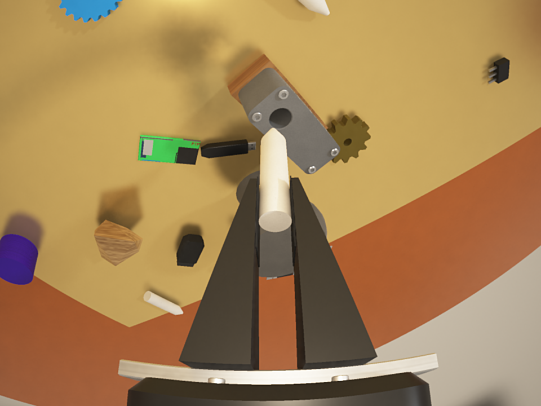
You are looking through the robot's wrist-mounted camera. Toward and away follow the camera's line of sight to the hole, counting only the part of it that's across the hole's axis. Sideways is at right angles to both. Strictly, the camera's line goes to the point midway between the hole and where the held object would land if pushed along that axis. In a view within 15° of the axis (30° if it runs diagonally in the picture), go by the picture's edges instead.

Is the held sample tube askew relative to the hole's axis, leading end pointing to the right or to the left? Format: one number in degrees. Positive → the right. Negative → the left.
14
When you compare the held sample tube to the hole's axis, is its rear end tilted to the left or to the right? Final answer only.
Left
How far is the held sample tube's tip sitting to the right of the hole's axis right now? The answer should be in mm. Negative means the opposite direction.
-7.6
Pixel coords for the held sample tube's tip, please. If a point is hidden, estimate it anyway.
(273, 130)
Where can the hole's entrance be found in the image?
(280, 118)
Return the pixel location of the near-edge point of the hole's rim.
(275, 110)
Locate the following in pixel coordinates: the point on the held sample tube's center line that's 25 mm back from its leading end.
(273, 155)
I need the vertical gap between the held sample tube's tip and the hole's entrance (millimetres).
10.2
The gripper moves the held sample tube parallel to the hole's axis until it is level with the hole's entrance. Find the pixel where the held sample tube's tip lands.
(268, 122)
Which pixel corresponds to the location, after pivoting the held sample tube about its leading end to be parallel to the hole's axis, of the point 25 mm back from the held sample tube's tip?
(285, 154)
